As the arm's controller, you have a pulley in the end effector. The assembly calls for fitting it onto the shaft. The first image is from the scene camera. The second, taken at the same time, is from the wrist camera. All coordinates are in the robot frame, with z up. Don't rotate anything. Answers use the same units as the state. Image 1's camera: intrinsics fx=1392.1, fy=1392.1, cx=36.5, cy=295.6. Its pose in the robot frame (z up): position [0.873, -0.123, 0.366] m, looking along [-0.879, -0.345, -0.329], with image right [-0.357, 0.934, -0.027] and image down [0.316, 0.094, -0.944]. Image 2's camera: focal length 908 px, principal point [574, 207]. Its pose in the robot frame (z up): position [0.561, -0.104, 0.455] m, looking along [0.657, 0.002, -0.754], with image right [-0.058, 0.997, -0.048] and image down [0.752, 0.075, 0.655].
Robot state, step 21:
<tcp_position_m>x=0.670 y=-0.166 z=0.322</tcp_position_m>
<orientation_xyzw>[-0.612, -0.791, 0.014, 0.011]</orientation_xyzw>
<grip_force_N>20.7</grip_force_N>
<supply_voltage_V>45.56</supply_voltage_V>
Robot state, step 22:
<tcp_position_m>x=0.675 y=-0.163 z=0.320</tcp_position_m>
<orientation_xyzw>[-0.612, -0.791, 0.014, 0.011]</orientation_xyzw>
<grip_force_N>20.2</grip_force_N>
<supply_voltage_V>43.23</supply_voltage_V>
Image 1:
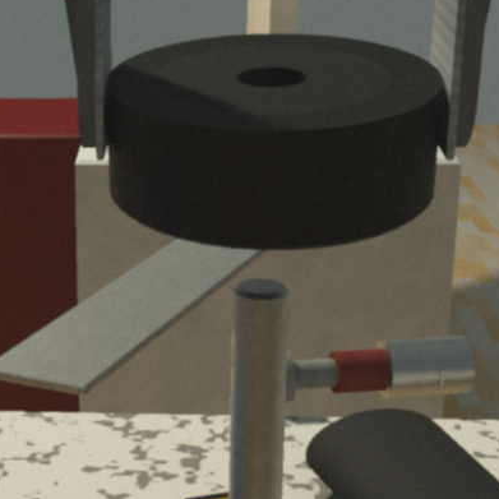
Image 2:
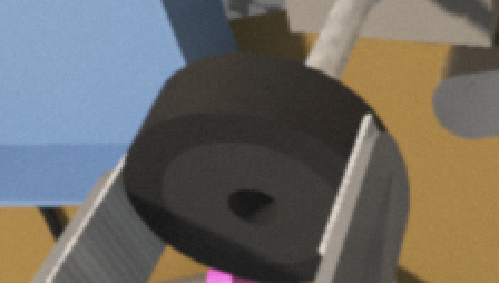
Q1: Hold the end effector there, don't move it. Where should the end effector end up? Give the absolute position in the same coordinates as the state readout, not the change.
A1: x=0.675 y=-0.163 z=0.320
